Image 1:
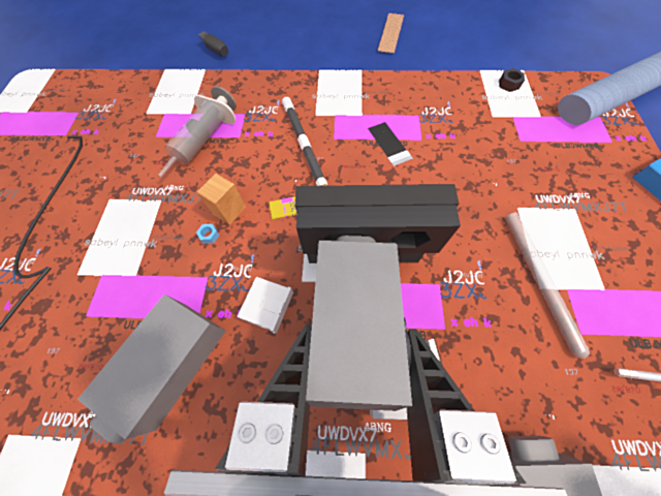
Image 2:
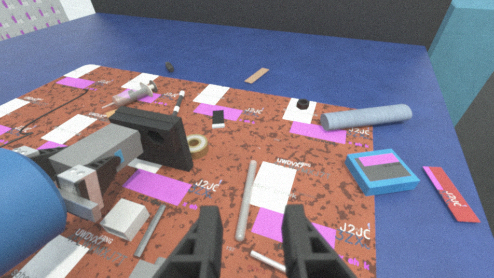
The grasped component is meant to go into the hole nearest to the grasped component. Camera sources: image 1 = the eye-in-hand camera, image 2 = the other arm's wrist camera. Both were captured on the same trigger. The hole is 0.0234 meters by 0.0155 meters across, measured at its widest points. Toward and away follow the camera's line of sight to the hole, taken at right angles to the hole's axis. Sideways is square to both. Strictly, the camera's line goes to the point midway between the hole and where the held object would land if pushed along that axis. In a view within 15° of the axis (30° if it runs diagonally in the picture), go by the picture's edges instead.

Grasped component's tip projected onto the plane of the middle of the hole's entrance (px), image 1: (355, 240)
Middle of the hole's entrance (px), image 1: (345, 240)
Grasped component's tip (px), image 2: (133, 133)
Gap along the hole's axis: 1 mm

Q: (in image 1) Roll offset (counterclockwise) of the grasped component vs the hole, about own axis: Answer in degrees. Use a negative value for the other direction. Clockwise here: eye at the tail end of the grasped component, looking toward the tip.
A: -1
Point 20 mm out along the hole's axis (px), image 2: (117, 143)
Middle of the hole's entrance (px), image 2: (130, 132)
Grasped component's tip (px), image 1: (355, 242)
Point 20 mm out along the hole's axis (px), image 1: (346, 277)

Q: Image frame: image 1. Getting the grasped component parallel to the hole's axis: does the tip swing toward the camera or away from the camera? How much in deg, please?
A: Toward, 8 deg

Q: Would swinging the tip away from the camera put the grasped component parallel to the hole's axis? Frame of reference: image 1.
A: No

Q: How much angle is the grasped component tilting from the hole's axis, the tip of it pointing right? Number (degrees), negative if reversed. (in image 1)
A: 2

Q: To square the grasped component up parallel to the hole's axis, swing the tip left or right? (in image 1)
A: Left
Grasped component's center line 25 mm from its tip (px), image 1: (355, 286)

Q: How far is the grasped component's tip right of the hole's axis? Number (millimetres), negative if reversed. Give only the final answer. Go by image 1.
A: 5

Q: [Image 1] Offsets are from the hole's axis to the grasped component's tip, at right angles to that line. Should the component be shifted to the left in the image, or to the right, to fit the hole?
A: It should be shifted to the left.
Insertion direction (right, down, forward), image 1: [0.00, -0.91, 0.42]
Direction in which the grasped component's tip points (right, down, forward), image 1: [0.05, -0.84, 0.54]
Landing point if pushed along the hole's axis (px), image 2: (134, 133)

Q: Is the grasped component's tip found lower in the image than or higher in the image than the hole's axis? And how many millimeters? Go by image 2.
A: Lower, 3 mm
